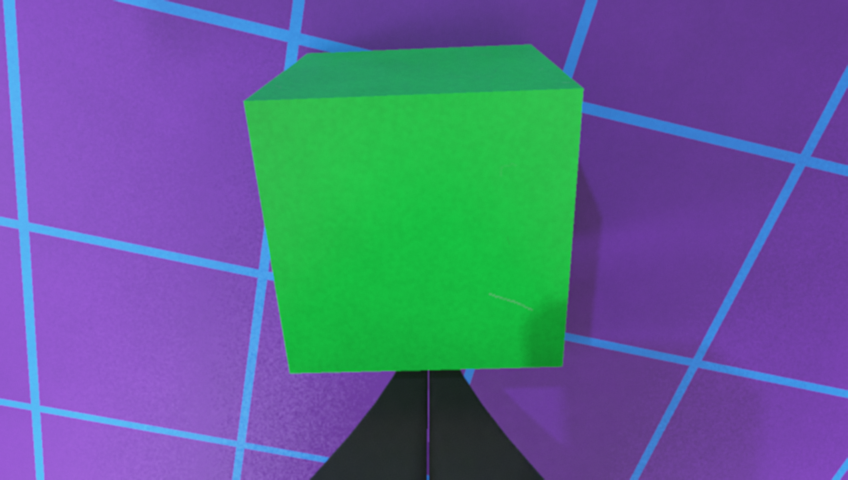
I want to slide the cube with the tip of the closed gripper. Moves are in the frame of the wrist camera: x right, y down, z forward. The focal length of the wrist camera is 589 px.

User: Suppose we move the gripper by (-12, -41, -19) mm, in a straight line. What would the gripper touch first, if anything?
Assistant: The cube

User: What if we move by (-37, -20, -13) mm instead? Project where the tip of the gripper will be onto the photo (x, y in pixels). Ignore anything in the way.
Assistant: (220, 263)

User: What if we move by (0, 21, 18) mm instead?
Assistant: (428, 437)
